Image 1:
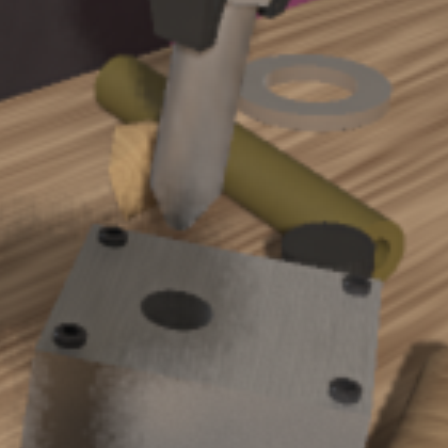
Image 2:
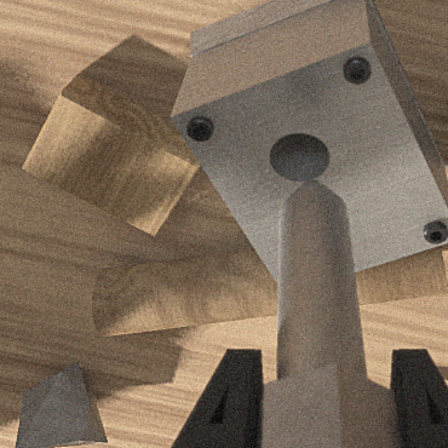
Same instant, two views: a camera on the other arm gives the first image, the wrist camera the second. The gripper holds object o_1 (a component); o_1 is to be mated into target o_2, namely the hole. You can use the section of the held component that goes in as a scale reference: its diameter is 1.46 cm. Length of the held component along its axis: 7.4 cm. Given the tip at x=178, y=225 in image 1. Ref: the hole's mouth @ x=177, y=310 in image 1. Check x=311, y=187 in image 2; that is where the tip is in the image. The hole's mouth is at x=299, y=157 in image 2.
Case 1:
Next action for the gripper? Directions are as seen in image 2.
Tilt the component's tail end 3° to the left, pivoting on its tip. Shift the component 3.2 mm to the left and 5.0 mm away from the viewer. Then guide it straight in.
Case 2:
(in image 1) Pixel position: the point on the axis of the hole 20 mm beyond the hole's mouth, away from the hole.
x=192, y=223
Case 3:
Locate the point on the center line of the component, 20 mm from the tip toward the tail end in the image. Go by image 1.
x=195, y=134
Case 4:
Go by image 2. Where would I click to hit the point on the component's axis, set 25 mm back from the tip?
x=316, y=276
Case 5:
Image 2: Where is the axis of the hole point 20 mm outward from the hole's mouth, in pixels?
x=296, y=216
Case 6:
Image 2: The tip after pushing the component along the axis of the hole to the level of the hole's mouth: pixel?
x=313, y=141
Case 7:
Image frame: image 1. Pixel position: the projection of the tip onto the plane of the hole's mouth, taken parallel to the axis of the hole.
x=166, y=294
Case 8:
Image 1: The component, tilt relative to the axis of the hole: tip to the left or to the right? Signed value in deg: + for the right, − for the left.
-1
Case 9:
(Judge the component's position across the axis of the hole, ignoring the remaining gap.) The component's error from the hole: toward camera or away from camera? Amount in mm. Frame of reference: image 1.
Away from camera, 5.3 mm.
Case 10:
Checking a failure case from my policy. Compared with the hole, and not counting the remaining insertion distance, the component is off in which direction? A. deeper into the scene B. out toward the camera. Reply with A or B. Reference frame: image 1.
A
